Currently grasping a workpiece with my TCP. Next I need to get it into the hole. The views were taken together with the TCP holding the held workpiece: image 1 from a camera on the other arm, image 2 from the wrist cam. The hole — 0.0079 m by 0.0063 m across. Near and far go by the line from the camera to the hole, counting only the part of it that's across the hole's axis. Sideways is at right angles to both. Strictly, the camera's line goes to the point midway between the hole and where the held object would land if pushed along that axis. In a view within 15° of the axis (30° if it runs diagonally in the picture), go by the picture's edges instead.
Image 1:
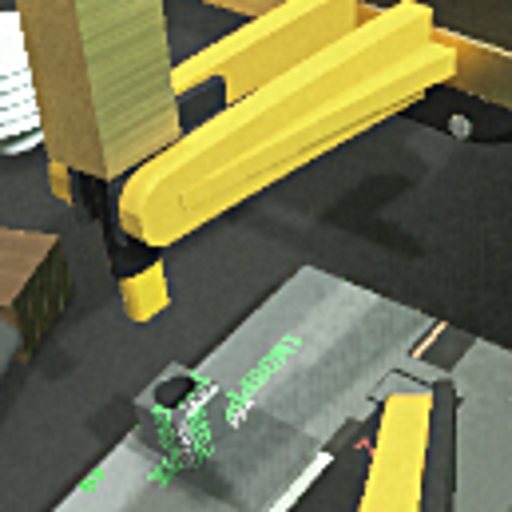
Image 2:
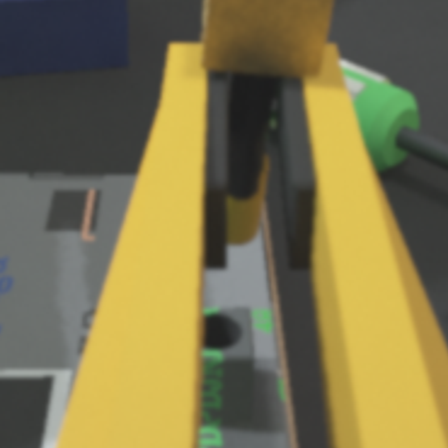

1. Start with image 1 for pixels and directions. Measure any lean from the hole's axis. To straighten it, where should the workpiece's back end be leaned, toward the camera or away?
It should be leaned toward the camera.
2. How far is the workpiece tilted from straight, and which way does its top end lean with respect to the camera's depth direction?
6 degrees, top end away from the camera
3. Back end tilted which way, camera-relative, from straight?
Away from the camera.
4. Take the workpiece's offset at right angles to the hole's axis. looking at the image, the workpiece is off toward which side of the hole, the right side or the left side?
the left side
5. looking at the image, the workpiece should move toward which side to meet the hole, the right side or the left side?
the right side
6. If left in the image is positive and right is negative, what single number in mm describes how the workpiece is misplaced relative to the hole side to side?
+1 mm
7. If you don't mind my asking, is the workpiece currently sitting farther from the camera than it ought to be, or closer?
farther
